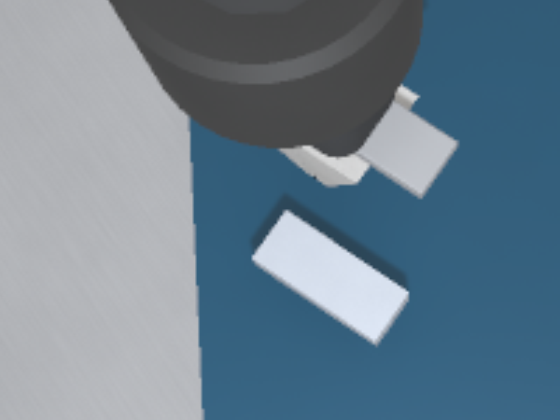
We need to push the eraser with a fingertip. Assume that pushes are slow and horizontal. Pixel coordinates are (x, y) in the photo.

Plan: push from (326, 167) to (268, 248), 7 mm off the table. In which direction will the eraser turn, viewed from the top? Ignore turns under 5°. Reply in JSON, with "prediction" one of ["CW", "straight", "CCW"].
{"prediction": "CCW"}
